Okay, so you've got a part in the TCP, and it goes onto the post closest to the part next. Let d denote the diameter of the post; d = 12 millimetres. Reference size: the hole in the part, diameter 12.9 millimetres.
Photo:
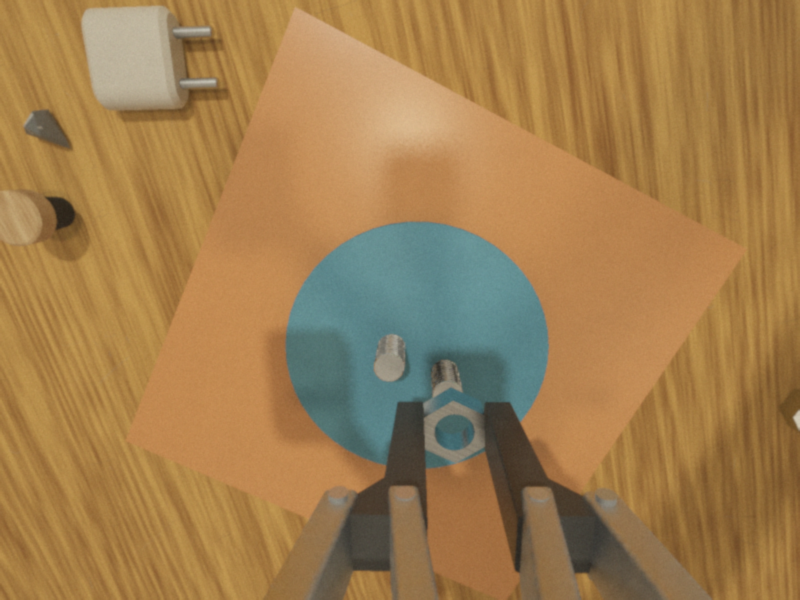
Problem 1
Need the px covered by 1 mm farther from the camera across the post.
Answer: 2.4

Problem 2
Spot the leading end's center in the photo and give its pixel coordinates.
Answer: (452,416)

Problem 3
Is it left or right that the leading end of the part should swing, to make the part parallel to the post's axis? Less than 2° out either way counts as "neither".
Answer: neither

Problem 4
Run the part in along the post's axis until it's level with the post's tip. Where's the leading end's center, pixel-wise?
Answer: (447,387)

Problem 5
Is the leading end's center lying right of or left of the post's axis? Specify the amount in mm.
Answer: Right, 0.5 mm

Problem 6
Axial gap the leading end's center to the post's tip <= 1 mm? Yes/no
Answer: No

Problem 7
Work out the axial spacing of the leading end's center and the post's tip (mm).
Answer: 23.1 mm

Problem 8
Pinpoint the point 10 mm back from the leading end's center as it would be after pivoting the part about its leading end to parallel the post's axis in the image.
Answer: (454,432)

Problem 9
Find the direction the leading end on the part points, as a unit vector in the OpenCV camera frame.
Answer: [0.02, -0.26, 0.97]

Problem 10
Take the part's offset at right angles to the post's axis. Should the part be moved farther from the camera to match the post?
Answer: Yes

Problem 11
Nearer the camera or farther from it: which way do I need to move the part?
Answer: Farther from it.

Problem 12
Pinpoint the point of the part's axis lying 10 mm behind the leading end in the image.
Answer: (454,432)

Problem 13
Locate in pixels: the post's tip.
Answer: (447,395)
